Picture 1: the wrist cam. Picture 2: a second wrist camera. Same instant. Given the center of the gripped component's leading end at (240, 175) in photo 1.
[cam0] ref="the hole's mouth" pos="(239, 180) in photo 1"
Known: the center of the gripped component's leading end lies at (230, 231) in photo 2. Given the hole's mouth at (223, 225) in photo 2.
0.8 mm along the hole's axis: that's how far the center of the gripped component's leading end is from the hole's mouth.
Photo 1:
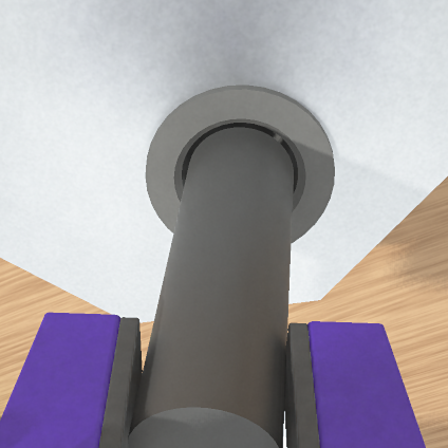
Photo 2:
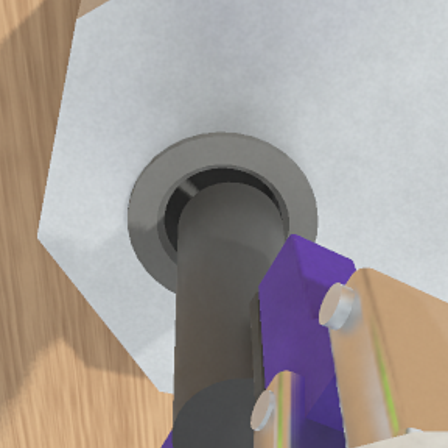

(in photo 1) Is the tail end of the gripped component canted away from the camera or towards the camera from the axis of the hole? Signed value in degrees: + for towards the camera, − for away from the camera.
-1
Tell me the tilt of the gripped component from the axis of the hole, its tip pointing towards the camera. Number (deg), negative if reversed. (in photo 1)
1
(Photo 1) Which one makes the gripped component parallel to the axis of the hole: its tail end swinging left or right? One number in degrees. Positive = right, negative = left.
4
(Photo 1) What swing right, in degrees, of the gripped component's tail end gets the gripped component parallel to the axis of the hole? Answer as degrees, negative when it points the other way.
4
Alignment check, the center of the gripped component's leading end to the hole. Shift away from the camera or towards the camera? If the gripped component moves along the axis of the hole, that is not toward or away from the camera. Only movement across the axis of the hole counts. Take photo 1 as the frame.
Away
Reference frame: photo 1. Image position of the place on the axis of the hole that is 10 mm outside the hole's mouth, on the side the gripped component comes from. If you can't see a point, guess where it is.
(239, 212)
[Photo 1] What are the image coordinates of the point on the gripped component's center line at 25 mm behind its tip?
(228, 266)
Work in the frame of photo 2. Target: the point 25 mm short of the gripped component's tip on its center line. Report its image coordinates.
(234, 302)
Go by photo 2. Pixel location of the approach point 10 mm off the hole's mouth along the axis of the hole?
(224, 255)
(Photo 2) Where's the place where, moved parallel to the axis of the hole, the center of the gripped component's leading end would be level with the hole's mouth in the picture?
(230, 229)
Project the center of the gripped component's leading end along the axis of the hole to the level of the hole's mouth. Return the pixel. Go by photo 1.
(240, 173)
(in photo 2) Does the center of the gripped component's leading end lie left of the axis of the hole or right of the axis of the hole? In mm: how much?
1.2 mm right
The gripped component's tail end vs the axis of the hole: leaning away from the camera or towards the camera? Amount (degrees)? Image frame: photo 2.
4° towards
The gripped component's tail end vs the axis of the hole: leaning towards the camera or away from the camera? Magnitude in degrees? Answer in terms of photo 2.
4° towards
